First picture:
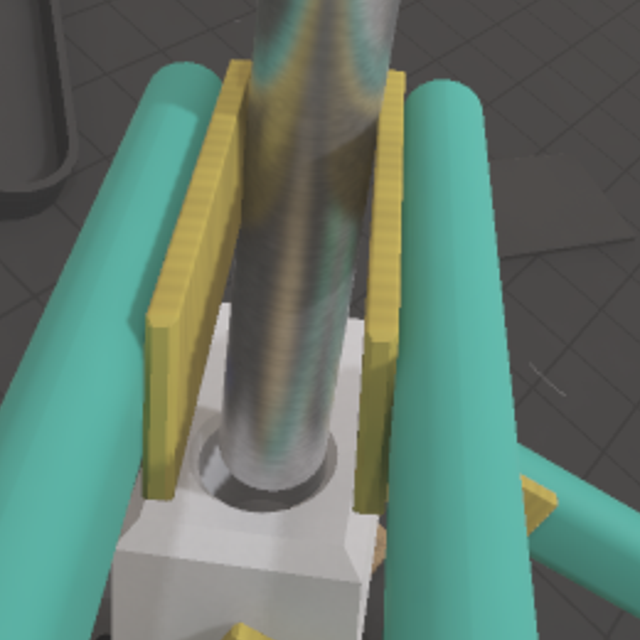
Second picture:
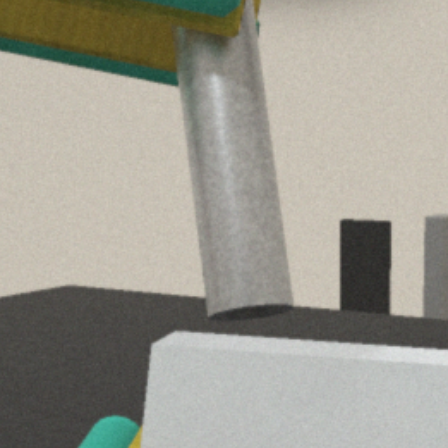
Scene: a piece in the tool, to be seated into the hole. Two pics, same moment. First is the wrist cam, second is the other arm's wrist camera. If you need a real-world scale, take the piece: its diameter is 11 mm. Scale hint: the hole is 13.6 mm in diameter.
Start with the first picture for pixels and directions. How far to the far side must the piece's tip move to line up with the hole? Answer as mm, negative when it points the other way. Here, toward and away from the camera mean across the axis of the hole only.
3
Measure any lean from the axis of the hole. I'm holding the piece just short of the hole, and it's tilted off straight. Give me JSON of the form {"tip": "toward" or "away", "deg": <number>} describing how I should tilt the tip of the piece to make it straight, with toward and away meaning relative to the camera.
{"tip": "toward", "deg": 13}
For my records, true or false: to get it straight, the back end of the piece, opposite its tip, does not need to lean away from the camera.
False
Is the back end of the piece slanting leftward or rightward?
It slants rightward.
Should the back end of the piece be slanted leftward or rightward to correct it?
It should be slanted leftward.
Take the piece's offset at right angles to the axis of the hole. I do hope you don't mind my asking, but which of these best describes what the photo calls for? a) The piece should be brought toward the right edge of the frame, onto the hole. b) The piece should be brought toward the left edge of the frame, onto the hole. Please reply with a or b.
b
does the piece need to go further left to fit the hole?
yes
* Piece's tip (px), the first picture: (272, 440)
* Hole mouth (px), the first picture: (263, 454)
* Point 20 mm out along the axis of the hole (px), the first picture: (271, 299)
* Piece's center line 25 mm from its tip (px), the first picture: (293, 280)
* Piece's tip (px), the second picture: (251, 312)
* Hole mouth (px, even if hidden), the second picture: (270, 352)
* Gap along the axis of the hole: 5 mm
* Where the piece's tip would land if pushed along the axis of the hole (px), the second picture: (248, 348)
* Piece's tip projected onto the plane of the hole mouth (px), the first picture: (271, 475)
